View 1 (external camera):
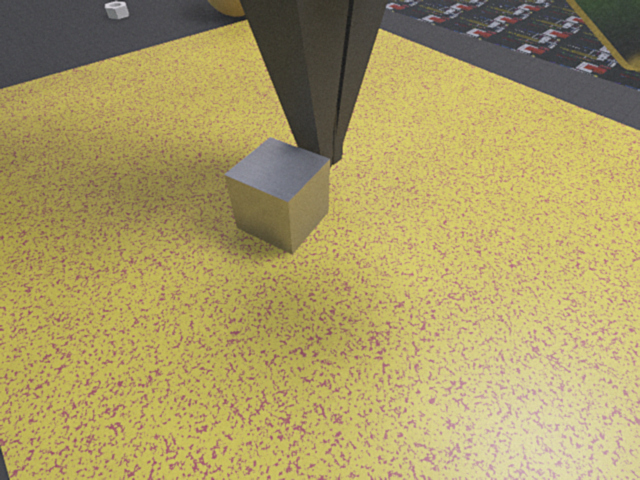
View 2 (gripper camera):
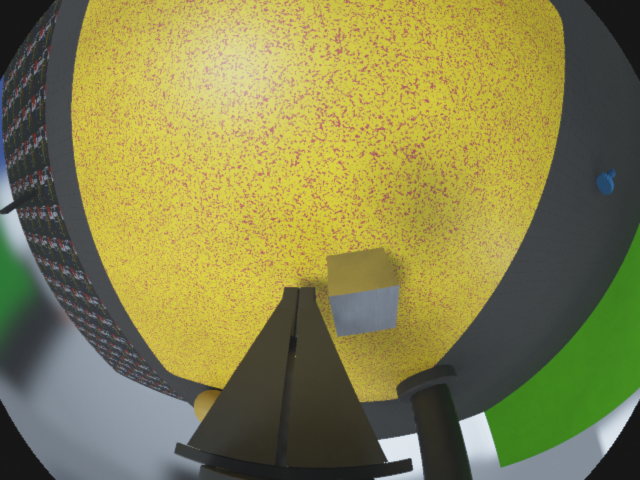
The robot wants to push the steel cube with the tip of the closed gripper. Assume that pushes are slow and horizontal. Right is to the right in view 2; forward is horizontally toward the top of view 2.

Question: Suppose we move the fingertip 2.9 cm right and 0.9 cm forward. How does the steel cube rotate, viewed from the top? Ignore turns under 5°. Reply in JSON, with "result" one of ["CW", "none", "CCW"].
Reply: {"result": "CW"}
